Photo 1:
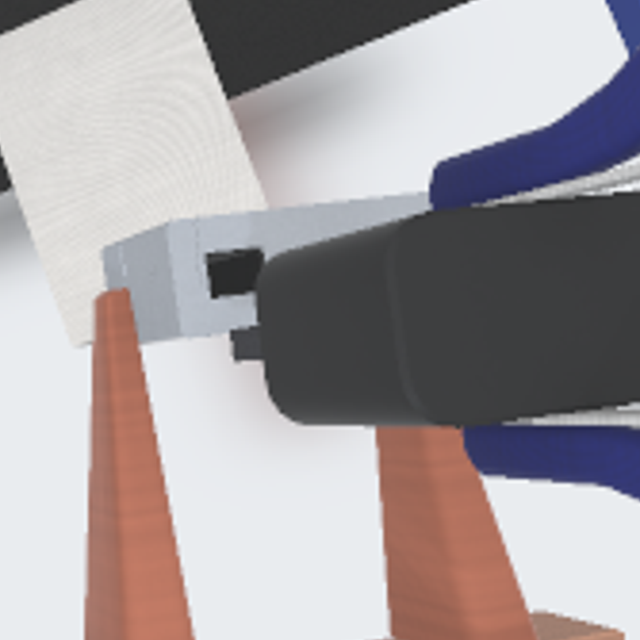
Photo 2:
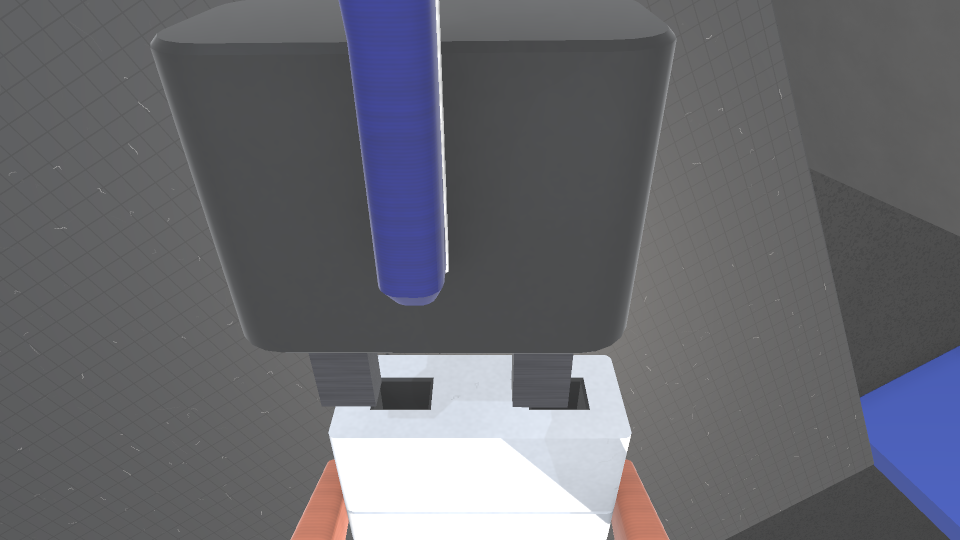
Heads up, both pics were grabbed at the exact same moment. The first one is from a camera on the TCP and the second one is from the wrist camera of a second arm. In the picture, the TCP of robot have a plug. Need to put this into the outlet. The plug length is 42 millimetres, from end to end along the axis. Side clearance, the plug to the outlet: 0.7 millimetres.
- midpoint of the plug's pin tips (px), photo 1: (334, 333)
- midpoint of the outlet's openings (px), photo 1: (311, 263)
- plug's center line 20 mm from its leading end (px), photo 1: (431, 321)
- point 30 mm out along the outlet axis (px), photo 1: (453, 230)
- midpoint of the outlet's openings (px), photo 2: (479, 393)
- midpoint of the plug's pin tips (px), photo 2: (445, 396)
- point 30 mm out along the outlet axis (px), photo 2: (479, 206)
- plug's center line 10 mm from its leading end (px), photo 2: (441, 332)
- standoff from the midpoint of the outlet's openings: 9.8 mm
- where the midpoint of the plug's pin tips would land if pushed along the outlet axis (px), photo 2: (448, 449)
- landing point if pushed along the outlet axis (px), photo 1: (294, 338)
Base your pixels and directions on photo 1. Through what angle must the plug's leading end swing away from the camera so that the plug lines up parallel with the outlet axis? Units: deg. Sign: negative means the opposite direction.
-0.7
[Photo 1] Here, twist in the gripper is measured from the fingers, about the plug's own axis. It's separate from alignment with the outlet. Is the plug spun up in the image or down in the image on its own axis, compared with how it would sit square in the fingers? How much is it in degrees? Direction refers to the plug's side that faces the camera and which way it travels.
0.0 degrees
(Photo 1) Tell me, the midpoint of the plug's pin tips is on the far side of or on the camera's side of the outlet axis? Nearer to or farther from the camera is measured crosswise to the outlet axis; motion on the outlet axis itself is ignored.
camera's side
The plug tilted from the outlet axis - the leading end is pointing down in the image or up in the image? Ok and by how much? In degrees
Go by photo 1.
0.3 degrees down
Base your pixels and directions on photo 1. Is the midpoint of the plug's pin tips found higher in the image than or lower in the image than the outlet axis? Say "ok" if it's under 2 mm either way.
lower
